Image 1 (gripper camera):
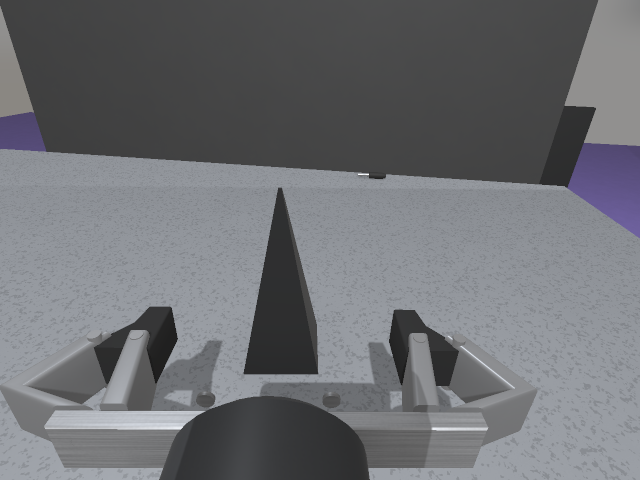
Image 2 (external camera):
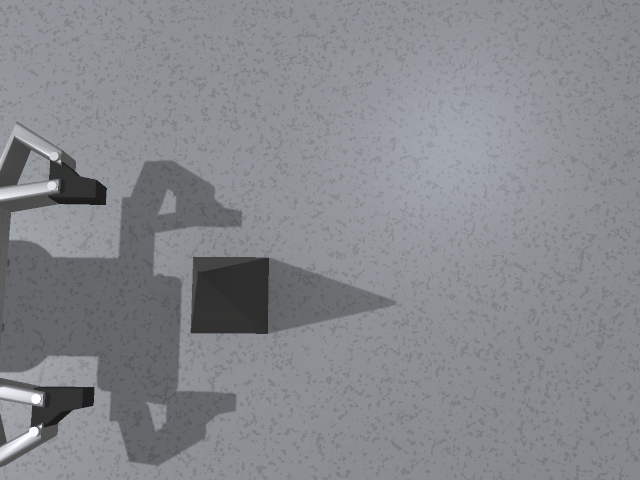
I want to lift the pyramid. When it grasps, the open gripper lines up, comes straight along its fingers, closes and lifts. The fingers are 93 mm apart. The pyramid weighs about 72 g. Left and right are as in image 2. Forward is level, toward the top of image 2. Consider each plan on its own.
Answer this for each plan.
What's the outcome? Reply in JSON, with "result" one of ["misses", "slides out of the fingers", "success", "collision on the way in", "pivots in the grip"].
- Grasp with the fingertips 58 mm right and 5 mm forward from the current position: {"result": "success"}
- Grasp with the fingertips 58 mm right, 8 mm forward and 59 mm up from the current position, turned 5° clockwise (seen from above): {"result": "misses"}
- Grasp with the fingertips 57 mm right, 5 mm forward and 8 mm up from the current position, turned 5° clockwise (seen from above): {"result": "success"}
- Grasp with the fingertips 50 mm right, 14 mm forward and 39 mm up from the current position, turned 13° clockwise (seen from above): {"result": "misses"}
